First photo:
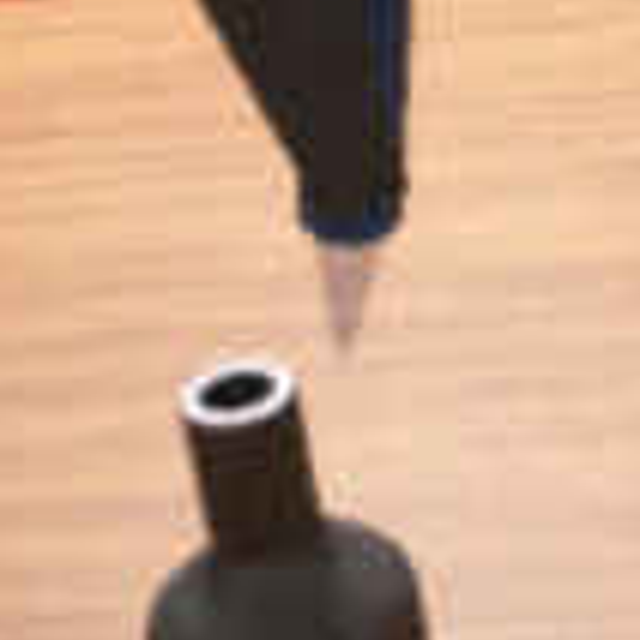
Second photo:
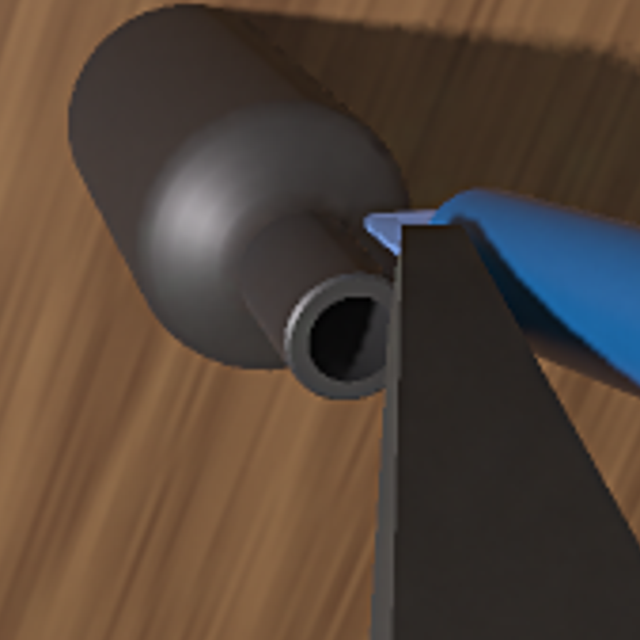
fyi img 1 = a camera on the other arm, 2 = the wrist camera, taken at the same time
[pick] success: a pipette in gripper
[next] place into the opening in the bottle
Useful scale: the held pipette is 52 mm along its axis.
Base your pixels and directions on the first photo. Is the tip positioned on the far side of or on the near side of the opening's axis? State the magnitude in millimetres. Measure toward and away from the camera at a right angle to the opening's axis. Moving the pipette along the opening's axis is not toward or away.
Far side, 0.1 mm
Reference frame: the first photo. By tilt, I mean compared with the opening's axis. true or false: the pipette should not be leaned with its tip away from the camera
true
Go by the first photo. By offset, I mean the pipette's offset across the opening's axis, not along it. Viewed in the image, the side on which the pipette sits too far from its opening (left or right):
Right
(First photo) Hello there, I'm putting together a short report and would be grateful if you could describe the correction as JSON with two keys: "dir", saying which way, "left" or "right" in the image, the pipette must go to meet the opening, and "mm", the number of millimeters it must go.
{"dir": "left", "mm": 11.5}
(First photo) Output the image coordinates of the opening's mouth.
(237, 391)
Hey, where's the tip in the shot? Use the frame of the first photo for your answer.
(344, 351)
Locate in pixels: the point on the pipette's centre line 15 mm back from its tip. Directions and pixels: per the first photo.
(348, 237)
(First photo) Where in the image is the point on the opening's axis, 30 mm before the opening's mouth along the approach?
(183, 140)
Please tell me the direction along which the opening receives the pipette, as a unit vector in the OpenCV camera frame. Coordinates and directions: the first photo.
[0.07, 0.90, 0.44]
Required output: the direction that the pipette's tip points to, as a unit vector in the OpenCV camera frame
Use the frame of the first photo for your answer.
[-0.14, 0.85, 0.52]
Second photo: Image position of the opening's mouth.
(352, 339)
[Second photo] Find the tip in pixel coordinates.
(373, 222)
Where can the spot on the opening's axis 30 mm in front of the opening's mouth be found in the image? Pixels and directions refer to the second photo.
(469, 490)
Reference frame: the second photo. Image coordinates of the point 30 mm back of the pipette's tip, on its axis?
(568, 286)
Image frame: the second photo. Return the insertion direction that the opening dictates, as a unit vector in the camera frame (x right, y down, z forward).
[-0.10, -0.36, 0.93]
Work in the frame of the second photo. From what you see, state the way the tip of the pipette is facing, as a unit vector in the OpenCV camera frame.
[-0.26, -0.19, 0.95]
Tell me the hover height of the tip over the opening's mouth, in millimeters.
2.0 mm
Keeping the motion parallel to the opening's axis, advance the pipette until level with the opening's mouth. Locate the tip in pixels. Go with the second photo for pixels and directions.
(367, 215)
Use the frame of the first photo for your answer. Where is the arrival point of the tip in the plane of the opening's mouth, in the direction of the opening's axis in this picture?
(347, 366)
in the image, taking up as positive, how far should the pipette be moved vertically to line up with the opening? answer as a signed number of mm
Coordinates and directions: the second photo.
-11.5 mm
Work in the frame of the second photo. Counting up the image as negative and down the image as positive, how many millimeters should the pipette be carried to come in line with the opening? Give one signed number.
+11.5 mm
